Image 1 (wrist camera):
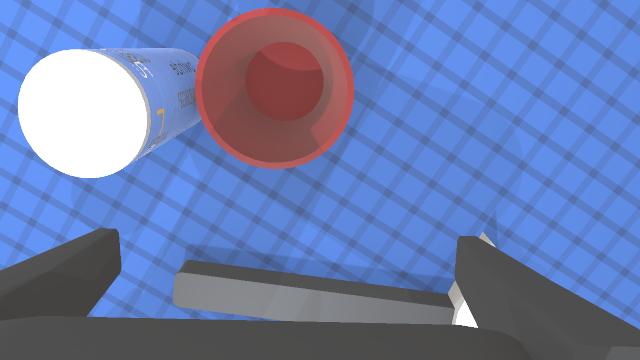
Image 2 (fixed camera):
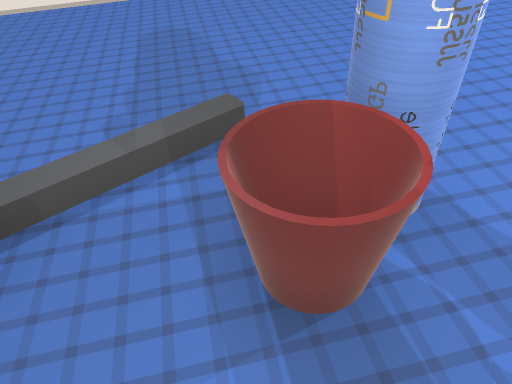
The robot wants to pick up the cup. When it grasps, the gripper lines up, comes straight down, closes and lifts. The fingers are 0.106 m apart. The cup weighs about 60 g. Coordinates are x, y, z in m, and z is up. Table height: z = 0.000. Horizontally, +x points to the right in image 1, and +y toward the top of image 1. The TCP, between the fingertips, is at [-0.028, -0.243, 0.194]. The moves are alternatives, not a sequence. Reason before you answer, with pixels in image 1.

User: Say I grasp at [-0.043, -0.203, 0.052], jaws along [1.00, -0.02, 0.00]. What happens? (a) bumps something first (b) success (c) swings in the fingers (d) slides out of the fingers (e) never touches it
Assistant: Open fingertips: [183, 87] and [372, 90]
Their height above the table: 0.052 m
Way in: a finger hits the can at [122, 115].
Answer: a

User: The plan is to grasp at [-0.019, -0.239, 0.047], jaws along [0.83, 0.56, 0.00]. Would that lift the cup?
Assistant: Open fingertips: [246, 198] and [396, 98]
Their height above the table: 0.047 m
Way in: clear.
The fingers overlap it by 0.028 m from their tips.
They only catch its edge, so the first finger pushes it aside.
Answer: No
